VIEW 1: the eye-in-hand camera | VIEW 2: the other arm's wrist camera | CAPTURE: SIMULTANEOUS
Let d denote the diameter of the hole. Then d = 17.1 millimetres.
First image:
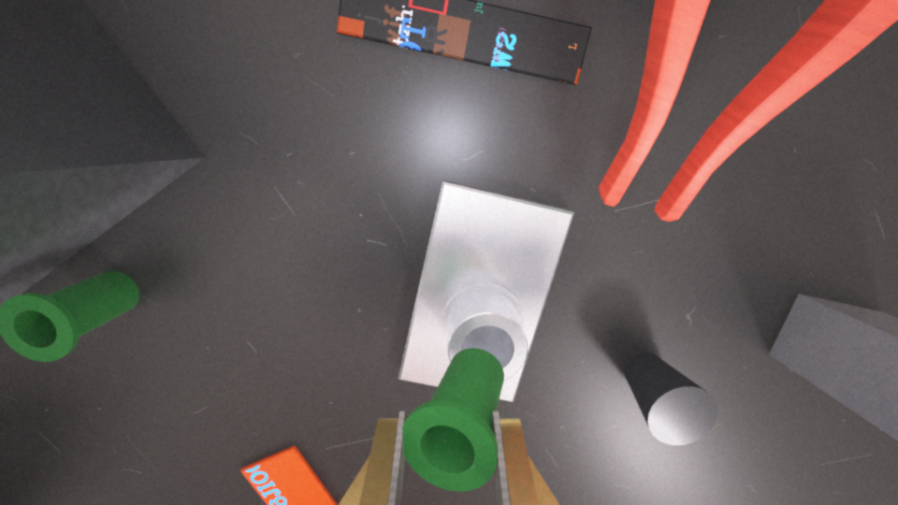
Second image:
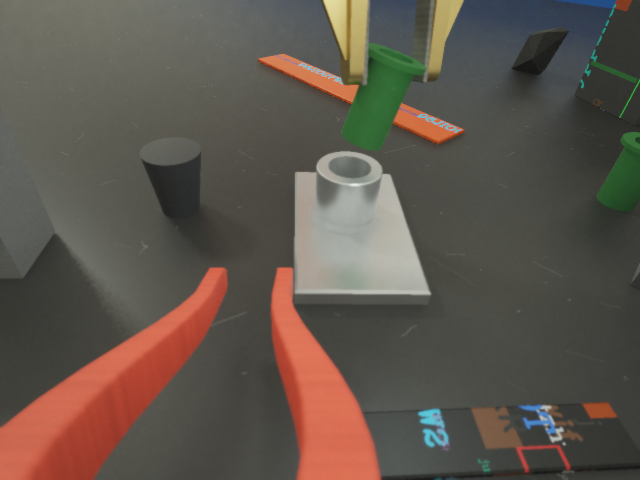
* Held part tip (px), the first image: (476, 373)
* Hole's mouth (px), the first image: (487, 349)
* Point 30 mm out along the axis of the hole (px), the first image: (499, 411)
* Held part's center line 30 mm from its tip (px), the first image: (449, 444)
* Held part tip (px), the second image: (361, 139)
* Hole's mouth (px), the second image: (349, 166)
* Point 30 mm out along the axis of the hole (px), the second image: (358, 90)
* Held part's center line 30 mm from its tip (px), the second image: (394, 60)
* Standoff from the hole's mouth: 10.2 mm
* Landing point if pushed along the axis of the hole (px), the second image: (358, 163)
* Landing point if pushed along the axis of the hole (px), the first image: (474, 355)
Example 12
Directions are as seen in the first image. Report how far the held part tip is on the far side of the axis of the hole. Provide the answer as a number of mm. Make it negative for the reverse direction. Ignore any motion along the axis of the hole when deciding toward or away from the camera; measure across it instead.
+1.3
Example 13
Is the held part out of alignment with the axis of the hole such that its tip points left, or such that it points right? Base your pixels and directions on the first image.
Right
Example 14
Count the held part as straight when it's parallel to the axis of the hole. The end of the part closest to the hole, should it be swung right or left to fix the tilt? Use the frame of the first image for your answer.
It should be swung left.
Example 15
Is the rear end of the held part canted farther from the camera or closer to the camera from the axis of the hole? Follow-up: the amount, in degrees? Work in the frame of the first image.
Closer, 3°
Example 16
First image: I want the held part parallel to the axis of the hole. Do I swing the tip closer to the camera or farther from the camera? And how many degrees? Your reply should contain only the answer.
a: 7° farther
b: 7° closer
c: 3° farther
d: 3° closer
d
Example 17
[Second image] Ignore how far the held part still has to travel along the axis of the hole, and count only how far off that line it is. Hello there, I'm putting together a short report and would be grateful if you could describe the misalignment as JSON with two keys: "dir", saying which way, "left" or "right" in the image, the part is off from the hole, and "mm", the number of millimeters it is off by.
{"dir": "right", "mm": 3.2}
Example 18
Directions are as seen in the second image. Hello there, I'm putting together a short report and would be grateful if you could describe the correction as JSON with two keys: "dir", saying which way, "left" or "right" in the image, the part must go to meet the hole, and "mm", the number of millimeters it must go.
{"dir": "left", "mm": 3.2}
